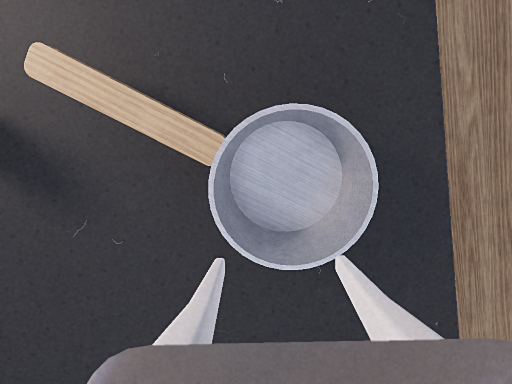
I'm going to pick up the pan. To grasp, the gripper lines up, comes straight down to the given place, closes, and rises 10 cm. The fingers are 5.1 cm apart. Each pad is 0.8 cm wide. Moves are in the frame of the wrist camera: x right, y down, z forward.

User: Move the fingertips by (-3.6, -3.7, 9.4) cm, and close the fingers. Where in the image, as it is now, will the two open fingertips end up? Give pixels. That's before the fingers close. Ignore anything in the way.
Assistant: (189, 187) and (256, 186)

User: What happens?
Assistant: It's held firmly, and lifts cleanly.

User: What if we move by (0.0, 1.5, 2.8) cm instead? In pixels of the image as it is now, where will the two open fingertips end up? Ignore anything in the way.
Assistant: (230, 280) and (322, 278)

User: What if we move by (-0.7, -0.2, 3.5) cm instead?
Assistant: (219, 247) and (308, 245)

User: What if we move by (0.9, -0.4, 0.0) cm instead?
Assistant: (243, 256) and (353, 253)

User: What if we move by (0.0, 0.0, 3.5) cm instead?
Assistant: (230, 251) and (319, 249)
